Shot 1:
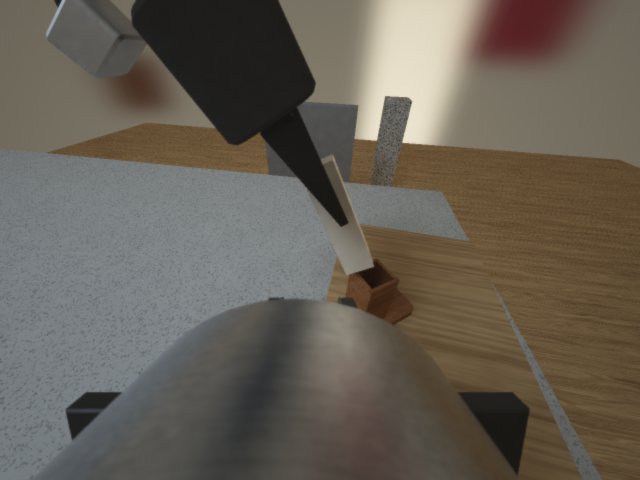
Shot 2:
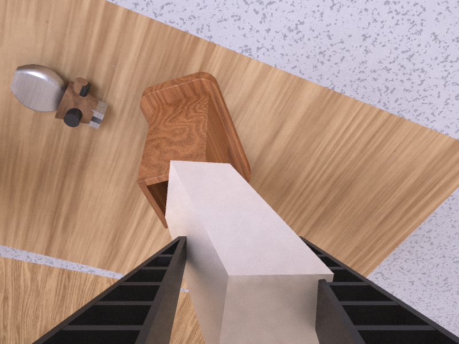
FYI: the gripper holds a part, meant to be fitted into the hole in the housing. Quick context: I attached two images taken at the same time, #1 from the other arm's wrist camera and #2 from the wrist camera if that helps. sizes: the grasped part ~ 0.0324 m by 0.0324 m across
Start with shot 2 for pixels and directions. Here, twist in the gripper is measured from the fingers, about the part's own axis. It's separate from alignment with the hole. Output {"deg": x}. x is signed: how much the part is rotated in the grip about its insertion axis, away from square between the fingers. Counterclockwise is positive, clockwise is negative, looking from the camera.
{"deg": -7}
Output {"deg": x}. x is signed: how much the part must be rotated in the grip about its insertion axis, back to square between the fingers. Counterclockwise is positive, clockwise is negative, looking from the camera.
{"deg": 7}
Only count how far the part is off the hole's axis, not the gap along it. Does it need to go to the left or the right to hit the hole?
left
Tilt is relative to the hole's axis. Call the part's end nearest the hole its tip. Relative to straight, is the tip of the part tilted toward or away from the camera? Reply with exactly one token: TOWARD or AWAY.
AWAY
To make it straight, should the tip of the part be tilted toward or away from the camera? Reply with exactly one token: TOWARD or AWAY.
TOWARD
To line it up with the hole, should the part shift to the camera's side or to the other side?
the other side
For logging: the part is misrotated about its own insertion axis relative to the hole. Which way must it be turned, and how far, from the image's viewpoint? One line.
counterclockwise 28 degrees
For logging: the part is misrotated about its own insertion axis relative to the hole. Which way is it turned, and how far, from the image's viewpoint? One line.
clockwise 28 degrees
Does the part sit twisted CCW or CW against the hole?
It sits twisted 28° CW.
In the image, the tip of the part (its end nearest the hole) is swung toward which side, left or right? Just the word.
left
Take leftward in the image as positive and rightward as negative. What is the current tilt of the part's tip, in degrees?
11°
